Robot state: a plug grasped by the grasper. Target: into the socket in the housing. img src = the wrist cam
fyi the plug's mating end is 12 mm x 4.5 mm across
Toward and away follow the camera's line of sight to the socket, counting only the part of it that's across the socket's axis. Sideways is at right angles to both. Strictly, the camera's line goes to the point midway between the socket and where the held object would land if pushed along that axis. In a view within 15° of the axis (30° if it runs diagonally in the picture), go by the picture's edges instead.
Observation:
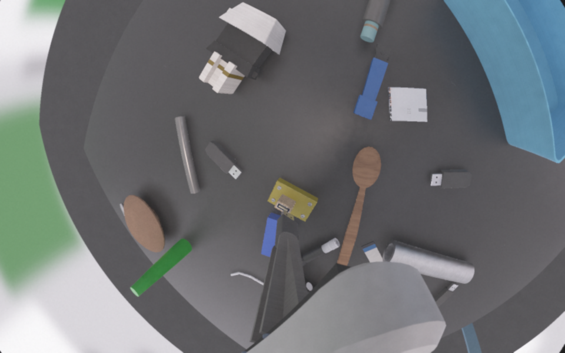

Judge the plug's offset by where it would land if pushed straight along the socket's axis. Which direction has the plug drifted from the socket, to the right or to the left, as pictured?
It has drifted to the right.

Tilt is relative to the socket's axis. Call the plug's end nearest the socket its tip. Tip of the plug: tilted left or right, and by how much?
Left by 15°

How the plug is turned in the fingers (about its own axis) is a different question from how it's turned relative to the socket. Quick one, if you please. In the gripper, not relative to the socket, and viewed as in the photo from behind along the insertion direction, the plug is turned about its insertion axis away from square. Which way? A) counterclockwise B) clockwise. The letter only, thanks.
B

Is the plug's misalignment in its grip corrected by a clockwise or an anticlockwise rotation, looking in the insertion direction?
Anticlockwise

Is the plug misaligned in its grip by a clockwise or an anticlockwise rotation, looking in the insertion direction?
Clockwise

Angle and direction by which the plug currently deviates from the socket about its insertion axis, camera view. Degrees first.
14° clockwise

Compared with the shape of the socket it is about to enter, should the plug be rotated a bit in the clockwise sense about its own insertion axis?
No
